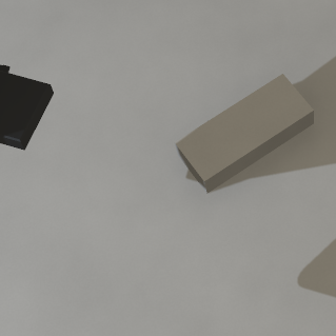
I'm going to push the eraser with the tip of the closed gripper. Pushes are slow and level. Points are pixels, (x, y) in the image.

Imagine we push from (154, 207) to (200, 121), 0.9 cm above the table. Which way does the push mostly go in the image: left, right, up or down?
up

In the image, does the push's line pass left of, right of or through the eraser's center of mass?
Left of it

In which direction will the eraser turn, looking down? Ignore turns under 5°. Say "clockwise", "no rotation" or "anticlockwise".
clockwise
